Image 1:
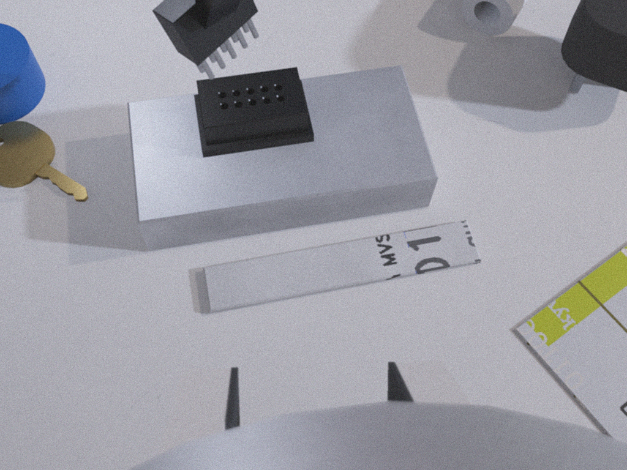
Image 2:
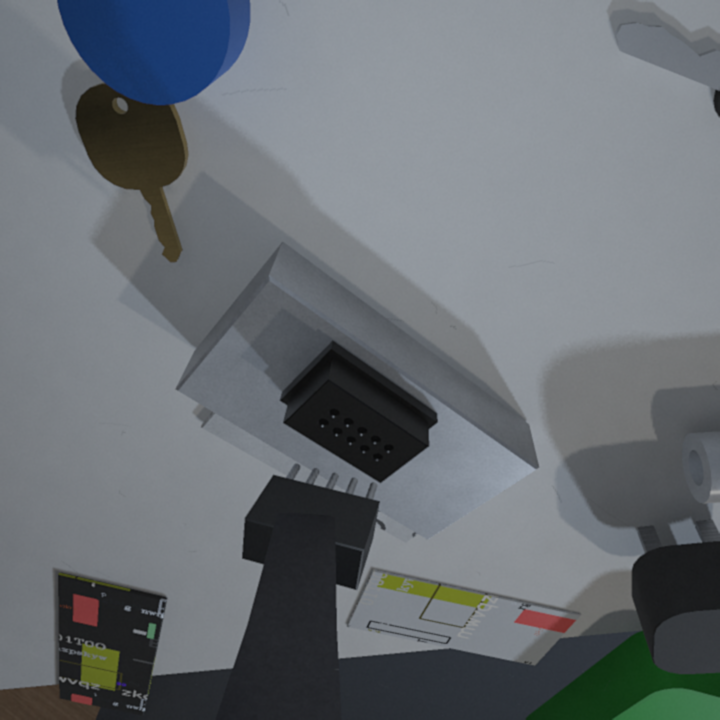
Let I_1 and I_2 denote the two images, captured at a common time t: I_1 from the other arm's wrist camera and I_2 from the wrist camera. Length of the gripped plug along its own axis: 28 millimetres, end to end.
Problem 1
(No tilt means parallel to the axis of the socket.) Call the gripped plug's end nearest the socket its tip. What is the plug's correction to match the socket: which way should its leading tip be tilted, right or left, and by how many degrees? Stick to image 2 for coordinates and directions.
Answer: Left, 10 degrees
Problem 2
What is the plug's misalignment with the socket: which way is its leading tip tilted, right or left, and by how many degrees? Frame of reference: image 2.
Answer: Right, 10 degrees
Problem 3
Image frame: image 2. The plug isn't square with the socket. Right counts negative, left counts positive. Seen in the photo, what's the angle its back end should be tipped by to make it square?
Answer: -10°
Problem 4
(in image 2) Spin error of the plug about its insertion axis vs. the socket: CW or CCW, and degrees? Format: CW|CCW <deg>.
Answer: CCW 34
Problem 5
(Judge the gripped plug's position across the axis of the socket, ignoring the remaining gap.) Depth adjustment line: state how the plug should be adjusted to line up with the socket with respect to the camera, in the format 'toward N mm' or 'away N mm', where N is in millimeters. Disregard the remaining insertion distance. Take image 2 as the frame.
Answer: away 3.8 mm
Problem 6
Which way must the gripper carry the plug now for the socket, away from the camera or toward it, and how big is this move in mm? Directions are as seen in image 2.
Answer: Away from the camera, 3.8 mm.
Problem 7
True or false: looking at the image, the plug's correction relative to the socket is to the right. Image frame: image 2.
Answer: True
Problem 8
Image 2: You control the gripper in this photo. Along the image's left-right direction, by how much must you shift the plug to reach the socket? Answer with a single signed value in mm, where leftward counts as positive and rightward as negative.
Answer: -4.4 mm
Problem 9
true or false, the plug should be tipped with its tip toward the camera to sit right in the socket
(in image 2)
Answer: true
